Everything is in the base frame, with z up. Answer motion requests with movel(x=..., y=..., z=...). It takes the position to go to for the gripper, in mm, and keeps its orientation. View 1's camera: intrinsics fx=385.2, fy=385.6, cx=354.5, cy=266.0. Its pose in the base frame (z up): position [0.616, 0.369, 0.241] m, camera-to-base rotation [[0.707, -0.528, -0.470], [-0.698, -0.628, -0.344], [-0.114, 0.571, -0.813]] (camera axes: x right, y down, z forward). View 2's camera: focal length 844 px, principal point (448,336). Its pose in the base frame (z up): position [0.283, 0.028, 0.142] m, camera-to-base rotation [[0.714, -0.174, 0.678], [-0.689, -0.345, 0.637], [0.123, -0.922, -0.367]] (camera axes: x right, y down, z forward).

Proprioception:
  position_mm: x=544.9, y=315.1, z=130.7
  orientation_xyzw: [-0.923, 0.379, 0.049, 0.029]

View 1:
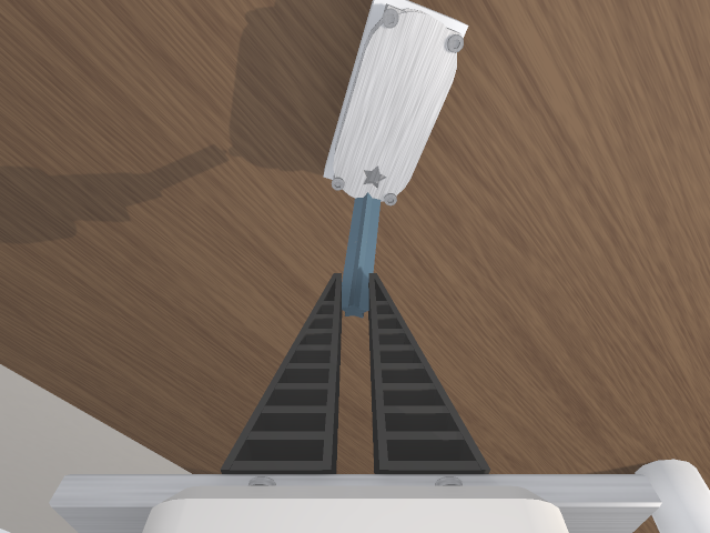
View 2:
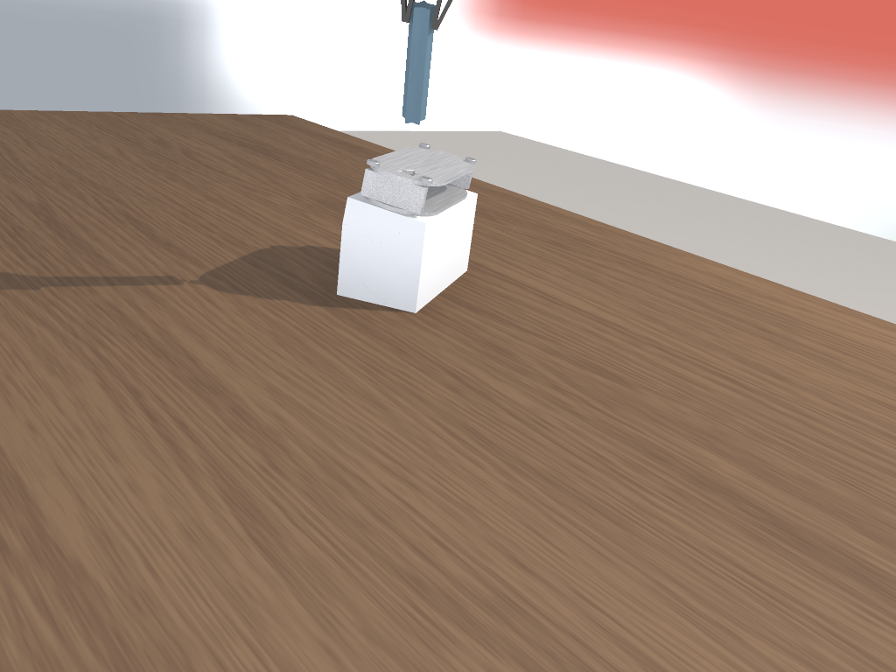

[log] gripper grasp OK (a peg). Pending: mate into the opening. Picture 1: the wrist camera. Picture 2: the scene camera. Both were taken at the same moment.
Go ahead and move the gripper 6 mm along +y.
movel(x=544.9, y=321.1, z=130.7)
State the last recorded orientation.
[-0.923, 0.379, 0.049, 0.029]
